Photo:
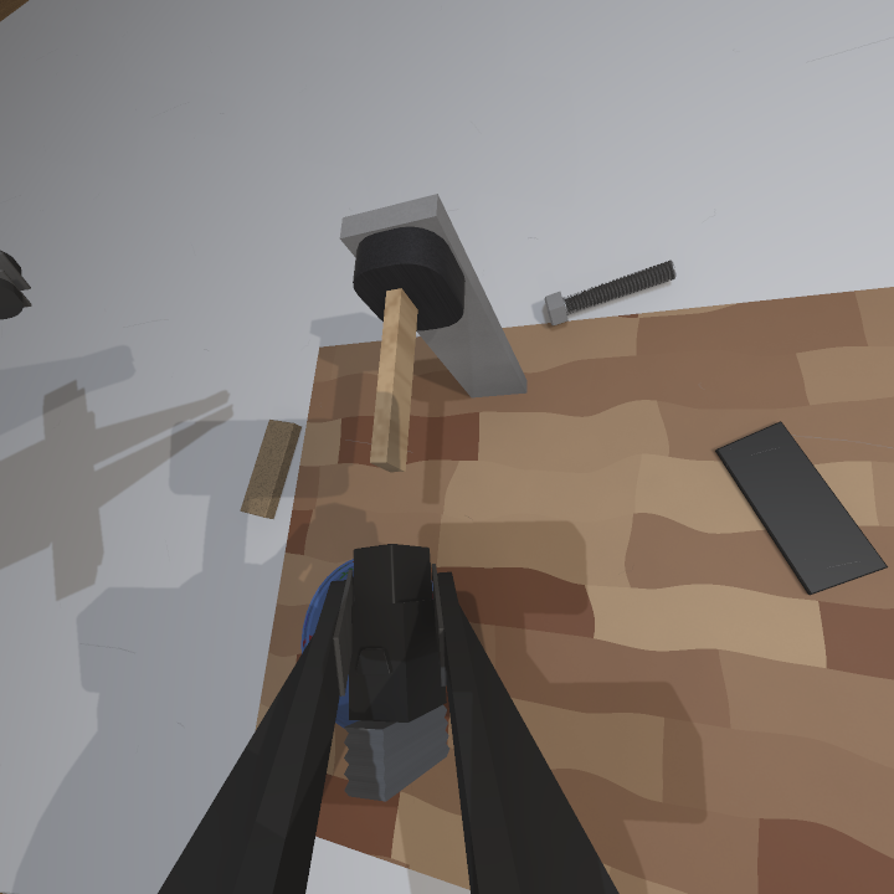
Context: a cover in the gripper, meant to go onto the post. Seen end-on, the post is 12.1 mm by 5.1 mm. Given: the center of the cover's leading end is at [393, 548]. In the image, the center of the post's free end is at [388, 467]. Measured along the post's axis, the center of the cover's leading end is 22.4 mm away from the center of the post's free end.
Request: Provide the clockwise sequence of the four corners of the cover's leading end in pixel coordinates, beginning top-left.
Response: [351, 549], [392, 543], [430, 547], [394, 552]
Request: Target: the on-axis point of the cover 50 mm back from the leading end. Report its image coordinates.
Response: [402, 767]
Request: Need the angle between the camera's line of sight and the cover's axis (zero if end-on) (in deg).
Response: 84 degrees
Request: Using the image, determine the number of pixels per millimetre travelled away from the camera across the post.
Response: 0.7
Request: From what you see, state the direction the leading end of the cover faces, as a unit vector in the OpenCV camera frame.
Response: [-0.08, -0.95, 0.31]
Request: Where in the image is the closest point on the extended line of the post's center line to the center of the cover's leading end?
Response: [381, 548]
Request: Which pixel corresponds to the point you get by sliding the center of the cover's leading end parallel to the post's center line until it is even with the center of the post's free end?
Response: [399, 465]
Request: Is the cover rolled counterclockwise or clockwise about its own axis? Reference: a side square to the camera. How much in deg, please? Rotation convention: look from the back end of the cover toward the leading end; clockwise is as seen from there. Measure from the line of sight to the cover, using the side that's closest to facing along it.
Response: Counterclockwise, 33 degrees
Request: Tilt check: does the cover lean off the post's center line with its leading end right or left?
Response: Left
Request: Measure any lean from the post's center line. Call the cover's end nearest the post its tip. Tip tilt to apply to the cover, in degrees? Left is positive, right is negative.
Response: -7°
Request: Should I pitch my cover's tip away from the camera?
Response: No.
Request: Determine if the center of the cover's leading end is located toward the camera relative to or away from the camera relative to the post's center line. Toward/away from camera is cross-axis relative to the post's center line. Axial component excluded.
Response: Toward
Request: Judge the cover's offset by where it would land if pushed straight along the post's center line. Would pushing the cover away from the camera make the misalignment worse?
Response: No
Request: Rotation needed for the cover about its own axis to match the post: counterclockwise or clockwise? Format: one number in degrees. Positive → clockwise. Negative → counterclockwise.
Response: +7
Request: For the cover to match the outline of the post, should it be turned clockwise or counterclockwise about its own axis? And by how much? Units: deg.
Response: Clockwise, 7 degrees
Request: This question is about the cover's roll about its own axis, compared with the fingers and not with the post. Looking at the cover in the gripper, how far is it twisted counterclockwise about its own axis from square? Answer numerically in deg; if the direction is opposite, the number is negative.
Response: +30
